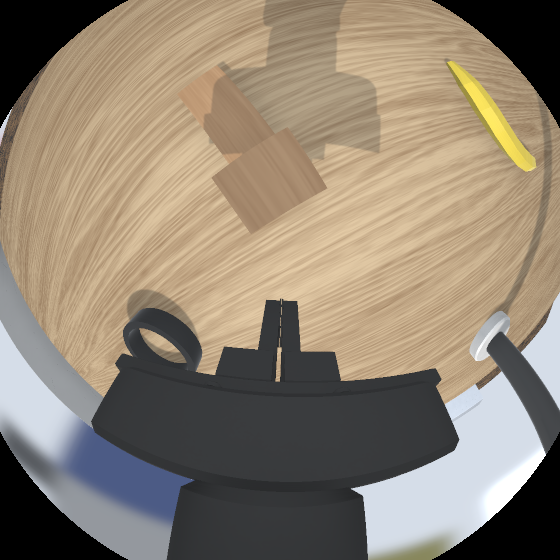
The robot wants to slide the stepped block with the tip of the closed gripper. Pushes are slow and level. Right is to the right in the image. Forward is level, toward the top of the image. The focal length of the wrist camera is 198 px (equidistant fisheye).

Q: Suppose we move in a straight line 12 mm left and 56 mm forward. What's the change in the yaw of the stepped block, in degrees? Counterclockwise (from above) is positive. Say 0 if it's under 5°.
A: 0
